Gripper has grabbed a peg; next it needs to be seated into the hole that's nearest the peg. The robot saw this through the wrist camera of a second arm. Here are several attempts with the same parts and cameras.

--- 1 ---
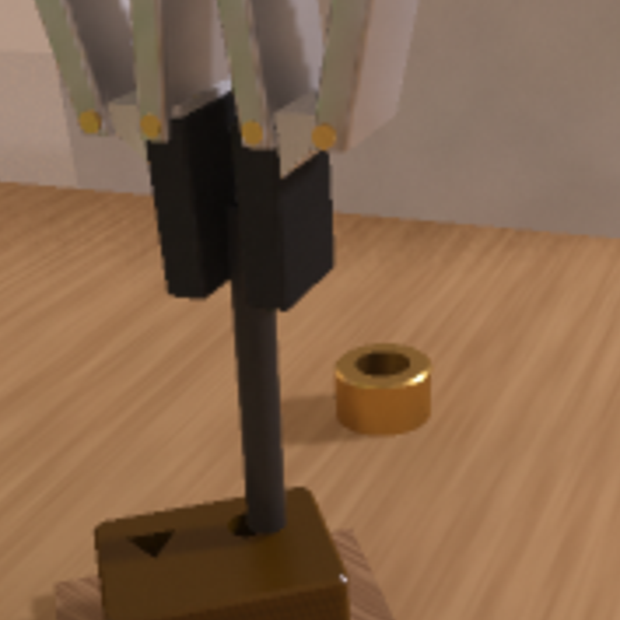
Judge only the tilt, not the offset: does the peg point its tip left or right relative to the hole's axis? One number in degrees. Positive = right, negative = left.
-2
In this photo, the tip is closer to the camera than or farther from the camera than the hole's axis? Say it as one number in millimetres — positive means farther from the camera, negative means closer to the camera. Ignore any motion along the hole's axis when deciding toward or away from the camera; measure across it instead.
-3.7
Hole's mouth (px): (247, 524)
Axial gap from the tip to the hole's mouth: 1.6 mm

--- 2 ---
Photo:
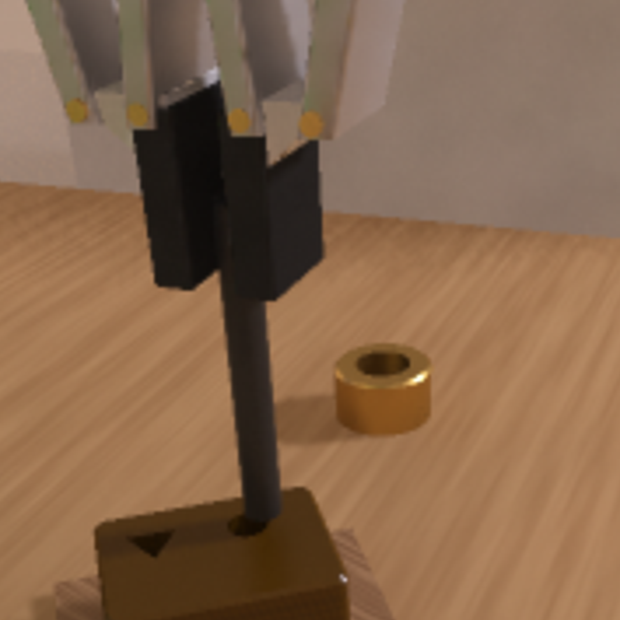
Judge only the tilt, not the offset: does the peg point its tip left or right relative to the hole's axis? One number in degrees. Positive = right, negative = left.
0
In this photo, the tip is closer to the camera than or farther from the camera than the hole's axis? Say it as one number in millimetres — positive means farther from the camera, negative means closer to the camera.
-0.6
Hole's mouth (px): (247, 524)
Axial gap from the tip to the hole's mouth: 3.7 mm

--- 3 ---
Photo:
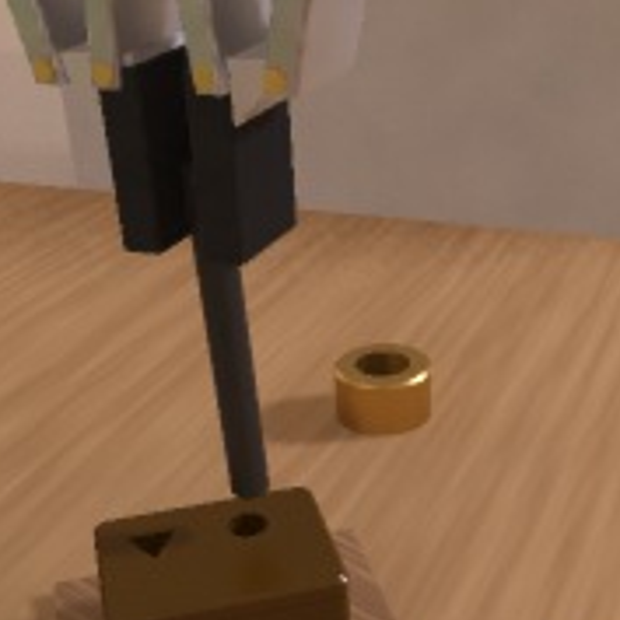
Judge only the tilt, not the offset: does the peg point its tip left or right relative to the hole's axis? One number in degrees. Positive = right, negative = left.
2
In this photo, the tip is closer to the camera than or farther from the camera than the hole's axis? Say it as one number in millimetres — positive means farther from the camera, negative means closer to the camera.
-1.1
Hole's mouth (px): (247, 524)
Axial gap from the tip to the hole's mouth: 11.3 mm

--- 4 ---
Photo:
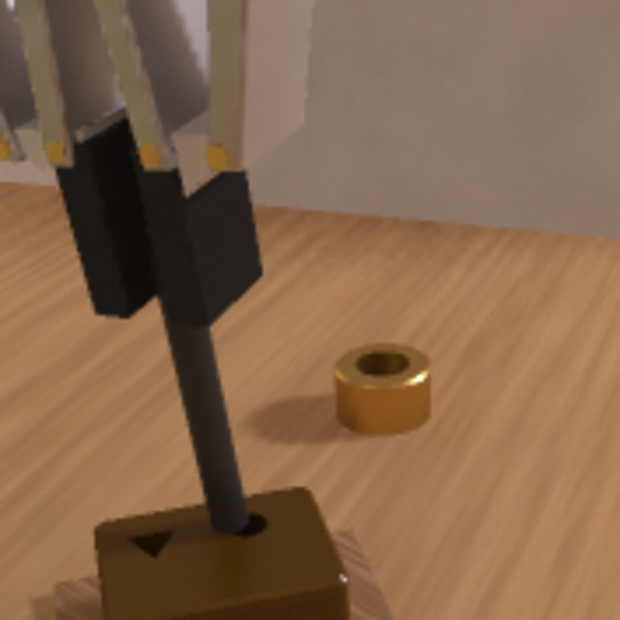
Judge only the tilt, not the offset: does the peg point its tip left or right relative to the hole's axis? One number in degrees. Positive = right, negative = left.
4
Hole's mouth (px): (247, 524)
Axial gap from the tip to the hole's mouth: 0.5 mm

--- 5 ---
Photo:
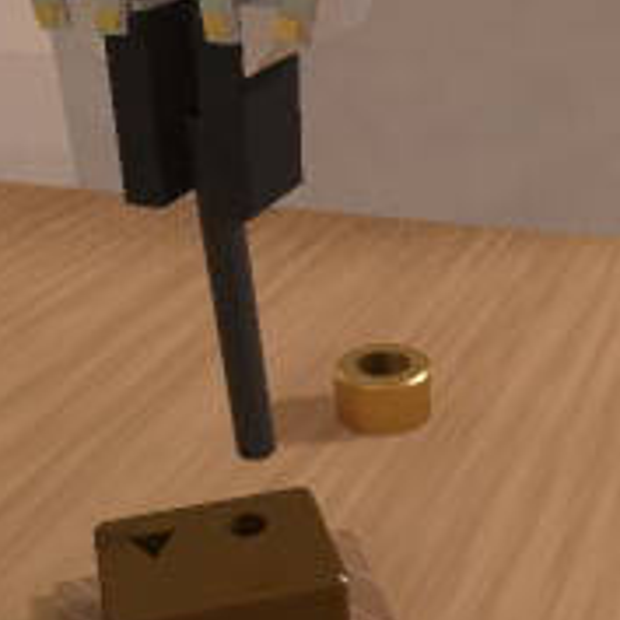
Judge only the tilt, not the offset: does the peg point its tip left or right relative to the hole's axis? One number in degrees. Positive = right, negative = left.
2
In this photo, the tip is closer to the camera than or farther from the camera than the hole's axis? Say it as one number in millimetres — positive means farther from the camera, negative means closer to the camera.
1.9
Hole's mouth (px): (247, 524)
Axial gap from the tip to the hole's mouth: 20.6 mm

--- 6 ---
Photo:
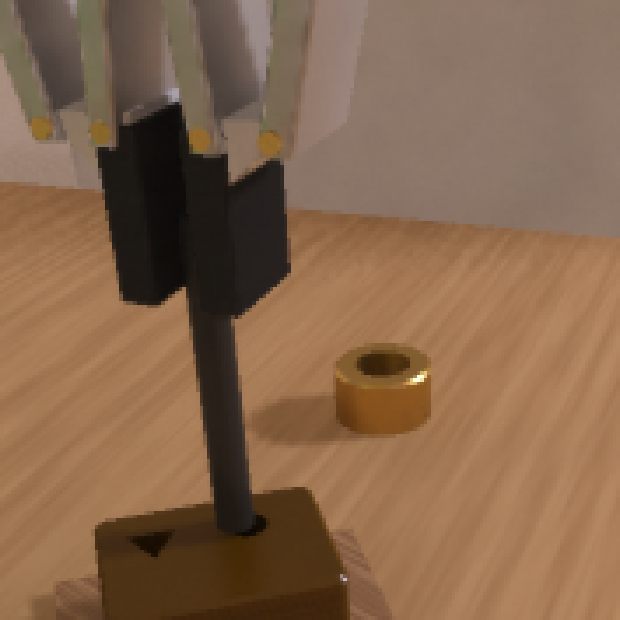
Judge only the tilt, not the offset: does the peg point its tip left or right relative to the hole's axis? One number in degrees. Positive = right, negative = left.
0
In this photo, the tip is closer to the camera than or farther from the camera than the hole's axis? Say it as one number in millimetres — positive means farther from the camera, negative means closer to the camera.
-1.1
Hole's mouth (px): (247, 524)
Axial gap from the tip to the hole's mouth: 1.0 mm

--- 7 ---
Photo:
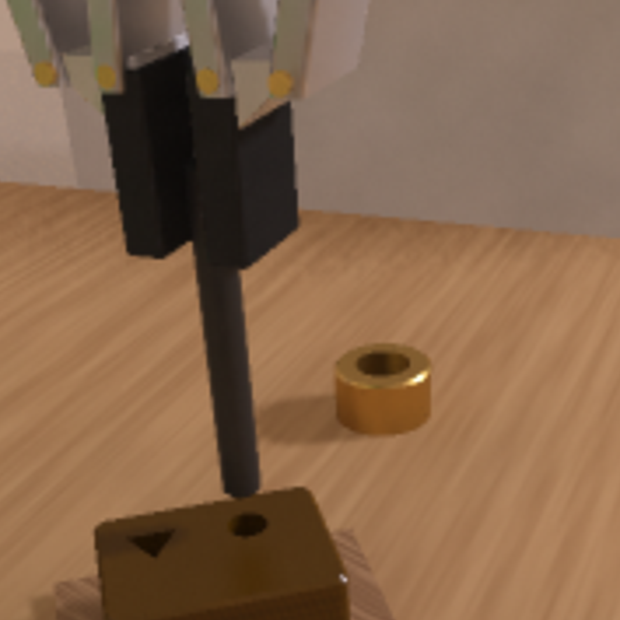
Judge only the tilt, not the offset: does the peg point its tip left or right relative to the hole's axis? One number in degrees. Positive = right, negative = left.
0
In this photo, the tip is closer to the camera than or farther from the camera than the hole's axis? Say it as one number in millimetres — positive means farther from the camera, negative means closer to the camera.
0.0
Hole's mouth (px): (247, 524)
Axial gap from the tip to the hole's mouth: 11.2 mm

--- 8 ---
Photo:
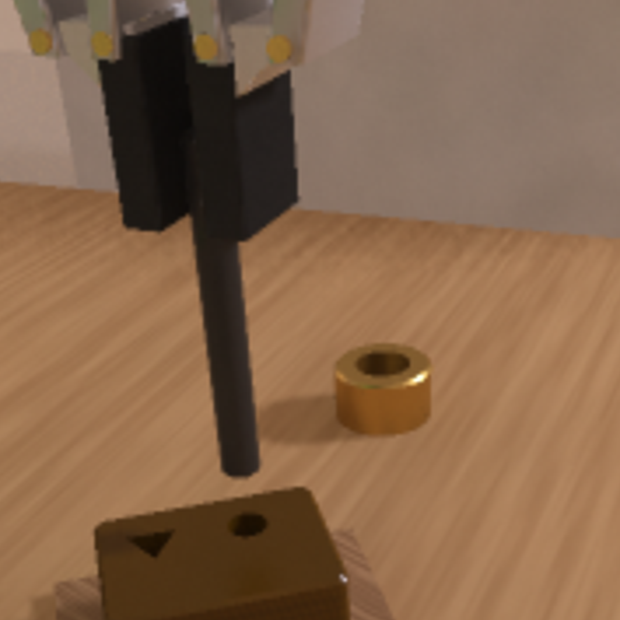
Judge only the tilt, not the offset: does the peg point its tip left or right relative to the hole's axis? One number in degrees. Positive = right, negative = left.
0
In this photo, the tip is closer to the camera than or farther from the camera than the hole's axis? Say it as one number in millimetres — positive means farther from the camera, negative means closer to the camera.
0.0
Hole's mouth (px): (247, 524)
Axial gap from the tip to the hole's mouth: 17.2 mm
